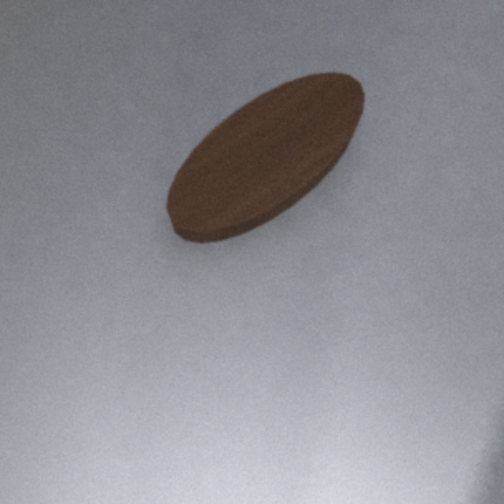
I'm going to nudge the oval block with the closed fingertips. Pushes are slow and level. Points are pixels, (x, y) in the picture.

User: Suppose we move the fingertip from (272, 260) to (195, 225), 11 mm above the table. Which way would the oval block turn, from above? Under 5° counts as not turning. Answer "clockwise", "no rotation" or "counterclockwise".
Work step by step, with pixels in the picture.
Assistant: In the picture, it goes mostly left.
The center of mass is at (264, 160).
The push's line passes below the center of mass.
Pushing left, below the center of mass, turns it clockwise.
Answer: clockwise
